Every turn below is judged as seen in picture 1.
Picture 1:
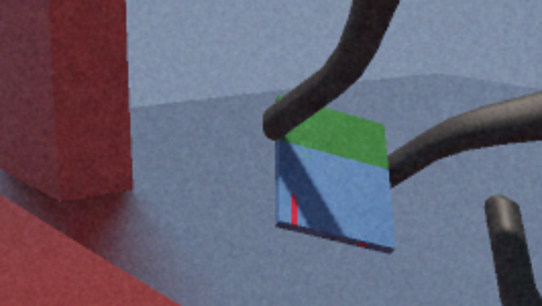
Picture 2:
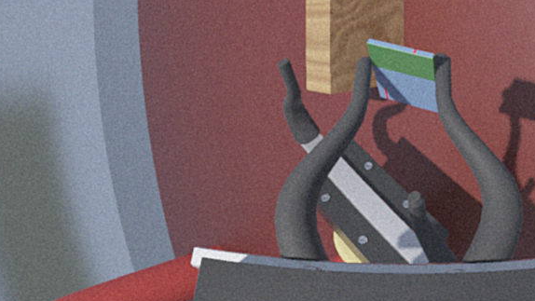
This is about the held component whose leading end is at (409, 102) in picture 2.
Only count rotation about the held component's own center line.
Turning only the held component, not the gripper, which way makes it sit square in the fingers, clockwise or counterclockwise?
clockwise
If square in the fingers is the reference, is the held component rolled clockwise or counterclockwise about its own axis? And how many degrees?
counterclockwise, 19.8 degrees
